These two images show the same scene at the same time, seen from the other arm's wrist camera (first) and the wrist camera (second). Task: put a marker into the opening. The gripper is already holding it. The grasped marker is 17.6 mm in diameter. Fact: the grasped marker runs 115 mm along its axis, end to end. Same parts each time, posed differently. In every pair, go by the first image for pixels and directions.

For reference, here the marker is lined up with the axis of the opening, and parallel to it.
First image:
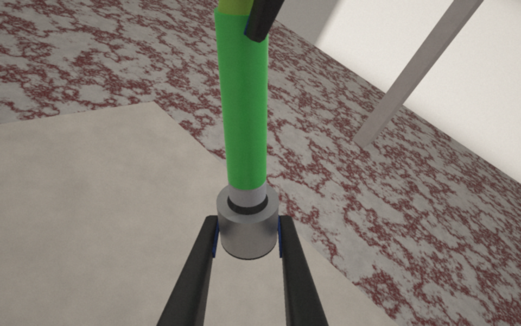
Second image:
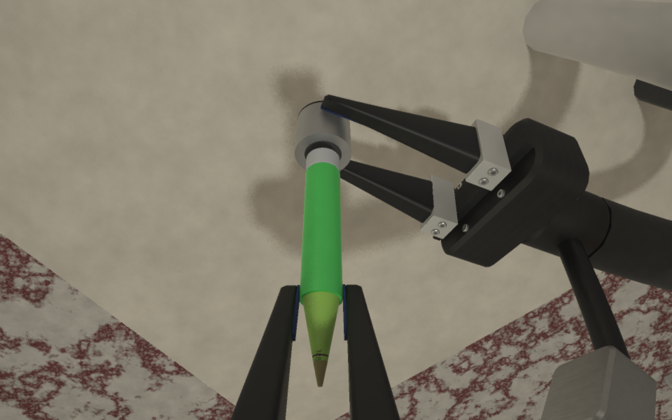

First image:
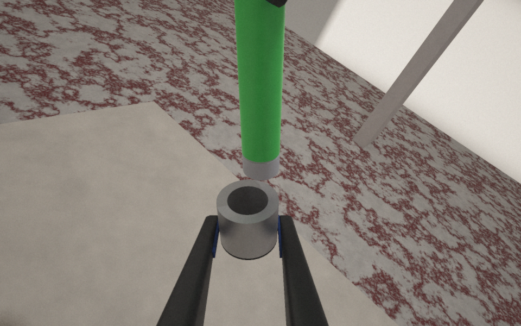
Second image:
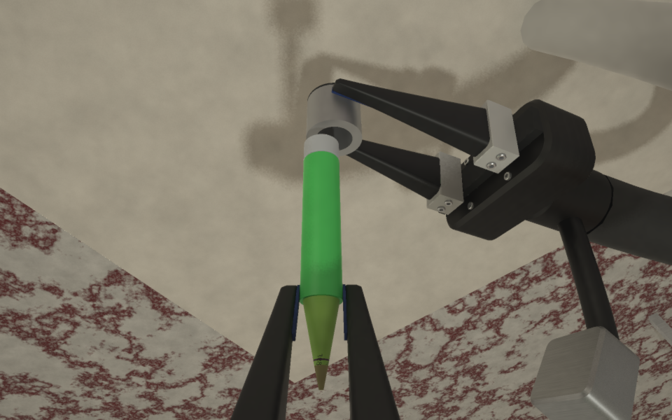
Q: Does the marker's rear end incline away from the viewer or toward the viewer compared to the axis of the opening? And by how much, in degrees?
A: 0°
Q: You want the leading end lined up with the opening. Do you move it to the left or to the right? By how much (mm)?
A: left, 6.6 mm
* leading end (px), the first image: (260, 169)
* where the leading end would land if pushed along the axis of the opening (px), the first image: (260, 186)

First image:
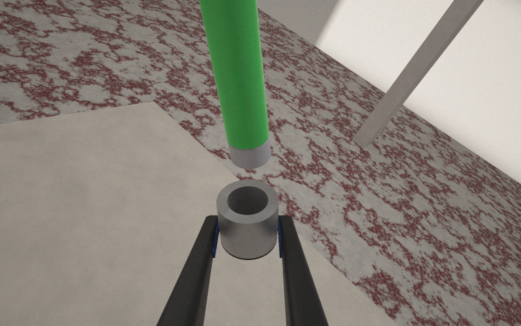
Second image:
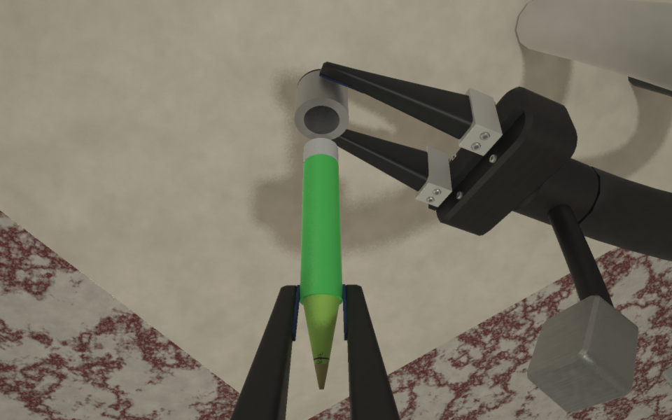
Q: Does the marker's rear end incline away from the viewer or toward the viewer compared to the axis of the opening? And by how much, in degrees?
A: toward, 3°
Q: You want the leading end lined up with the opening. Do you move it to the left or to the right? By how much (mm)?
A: left, 2.1 mm
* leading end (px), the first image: (251, 157)
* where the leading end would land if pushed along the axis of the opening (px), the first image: (252, 198)
